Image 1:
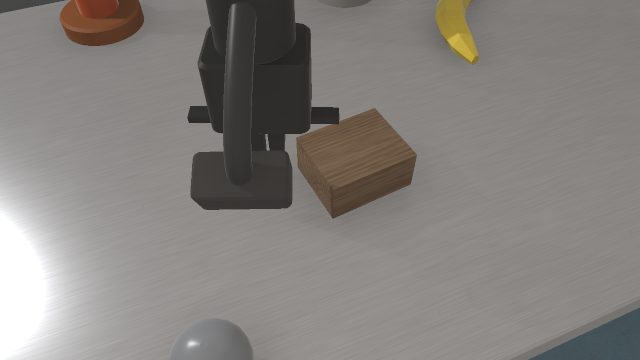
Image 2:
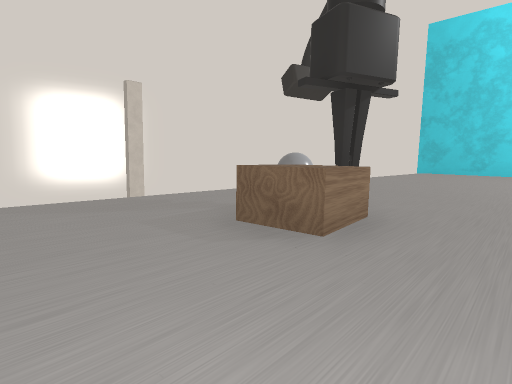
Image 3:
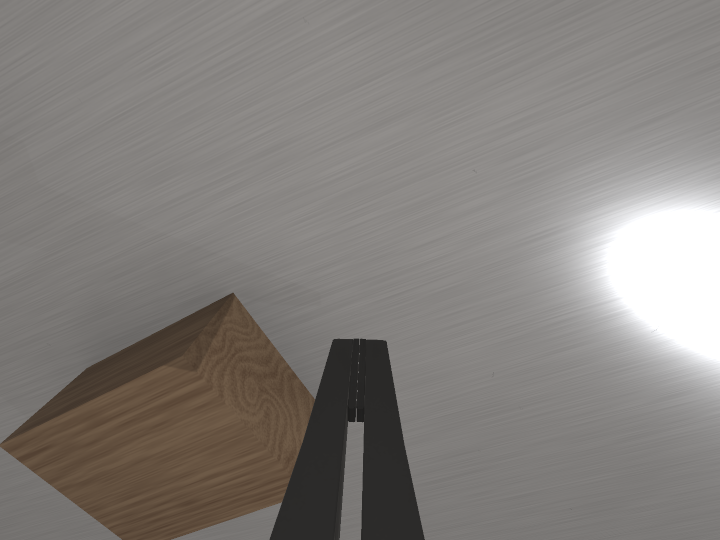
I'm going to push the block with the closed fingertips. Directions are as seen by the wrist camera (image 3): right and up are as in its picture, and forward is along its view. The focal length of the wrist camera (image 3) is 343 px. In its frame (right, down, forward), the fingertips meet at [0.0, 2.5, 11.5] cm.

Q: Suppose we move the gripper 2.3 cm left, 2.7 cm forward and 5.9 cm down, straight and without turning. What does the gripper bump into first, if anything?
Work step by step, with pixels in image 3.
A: Path of the gripper's tip: [359, 344] to [303, 473]
Height above the table: 1.6 cm to 1.6 cm
After 3.5 cm, a finger hits the block at [291, 477].
Answer: The block

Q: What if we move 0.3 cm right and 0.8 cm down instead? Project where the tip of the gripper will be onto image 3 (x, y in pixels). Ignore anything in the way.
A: [369, 370]

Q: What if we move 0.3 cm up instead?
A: [359, 334]

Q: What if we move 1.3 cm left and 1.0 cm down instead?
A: [319, 374]
